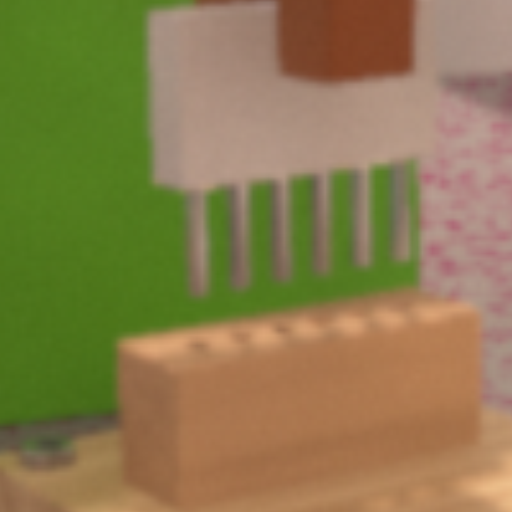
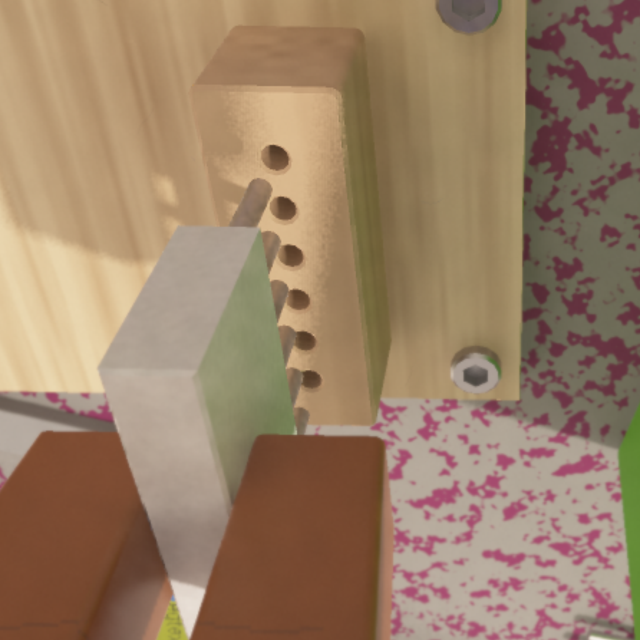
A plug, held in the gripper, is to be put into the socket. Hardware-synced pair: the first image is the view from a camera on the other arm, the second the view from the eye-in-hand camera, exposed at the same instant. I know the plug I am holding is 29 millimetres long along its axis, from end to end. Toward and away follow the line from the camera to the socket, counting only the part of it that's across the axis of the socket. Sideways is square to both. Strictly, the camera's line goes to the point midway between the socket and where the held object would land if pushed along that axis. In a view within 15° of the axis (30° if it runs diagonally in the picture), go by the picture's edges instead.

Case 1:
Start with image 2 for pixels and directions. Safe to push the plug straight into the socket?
Yes. It's lined up and straight, so guide it straight in.
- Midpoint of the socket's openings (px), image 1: [302, 324]
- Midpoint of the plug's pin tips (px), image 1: [301, 275]
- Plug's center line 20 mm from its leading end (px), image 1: [297, 89]
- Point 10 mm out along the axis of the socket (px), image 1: [299, 232]
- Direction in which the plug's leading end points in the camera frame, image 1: [0.02, 0.98, 0.20]
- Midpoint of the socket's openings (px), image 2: [293, 279]
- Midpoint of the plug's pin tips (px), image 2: [282, 311]
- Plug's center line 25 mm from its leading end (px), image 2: [213, 504]
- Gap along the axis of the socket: 5.3 mm
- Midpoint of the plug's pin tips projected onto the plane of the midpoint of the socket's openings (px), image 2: [292, 280]
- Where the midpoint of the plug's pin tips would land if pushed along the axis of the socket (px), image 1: [303, 324]
